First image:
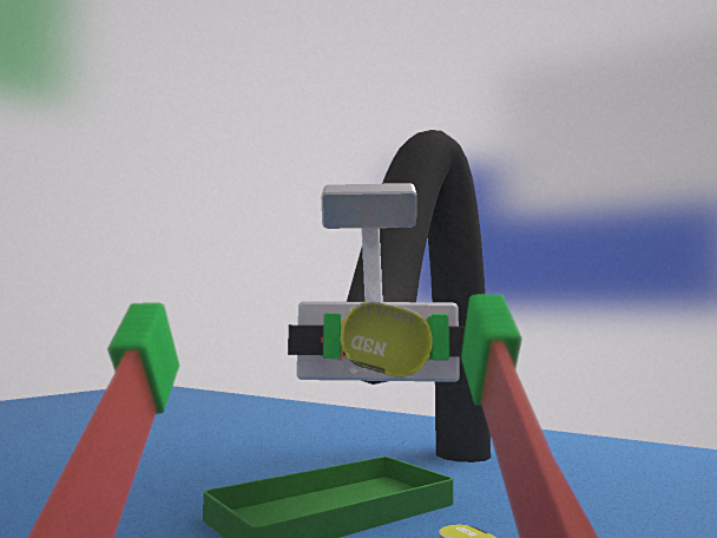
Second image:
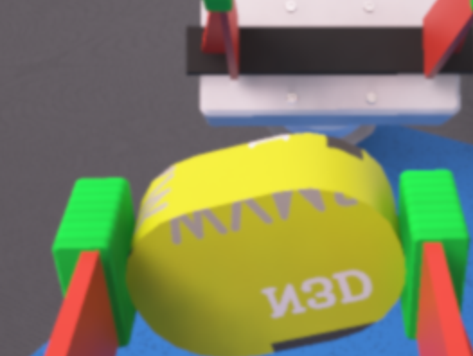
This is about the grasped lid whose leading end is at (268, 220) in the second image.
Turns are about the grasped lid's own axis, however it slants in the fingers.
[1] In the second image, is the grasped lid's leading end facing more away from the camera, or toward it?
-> away
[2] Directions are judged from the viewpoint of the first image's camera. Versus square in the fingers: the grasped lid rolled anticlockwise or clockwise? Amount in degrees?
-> 14° clockwise
